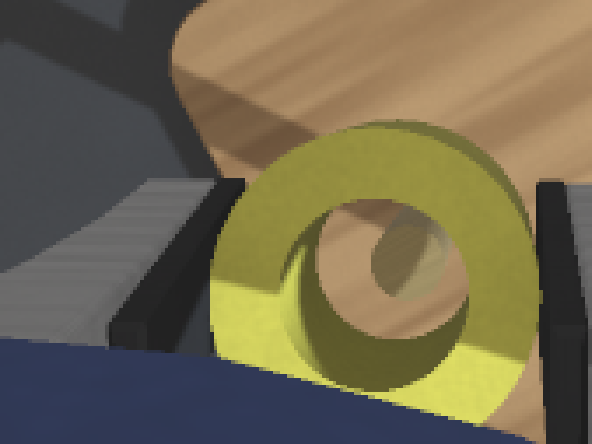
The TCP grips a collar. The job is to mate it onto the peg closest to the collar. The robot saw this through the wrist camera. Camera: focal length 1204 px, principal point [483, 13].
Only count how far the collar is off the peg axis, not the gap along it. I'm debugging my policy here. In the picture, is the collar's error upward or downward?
Upward
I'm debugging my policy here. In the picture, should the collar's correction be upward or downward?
Downward
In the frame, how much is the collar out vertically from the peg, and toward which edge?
1.5 mm, toward the top edge
